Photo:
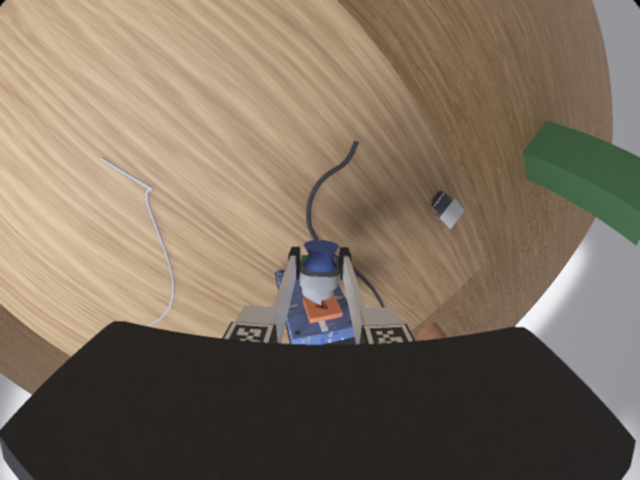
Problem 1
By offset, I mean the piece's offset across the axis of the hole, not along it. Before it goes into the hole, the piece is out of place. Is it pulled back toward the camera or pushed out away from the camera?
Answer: Pulled back
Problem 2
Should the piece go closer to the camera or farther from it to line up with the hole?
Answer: Farther
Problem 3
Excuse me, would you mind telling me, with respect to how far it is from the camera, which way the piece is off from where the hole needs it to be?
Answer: Too near the camera
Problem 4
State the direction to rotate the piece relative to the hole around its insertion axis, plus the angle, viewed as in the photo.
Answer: counterclockwise, 15.8°
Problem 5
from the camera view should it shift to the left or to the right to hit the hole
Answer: to the right
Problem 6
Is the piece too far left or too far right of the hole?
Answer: left
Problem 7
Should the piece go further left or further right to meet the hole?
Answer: right
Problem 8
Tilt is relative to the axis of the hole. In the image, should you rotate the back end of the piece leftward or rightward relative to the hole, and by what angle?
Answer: Leftward, 2.9°
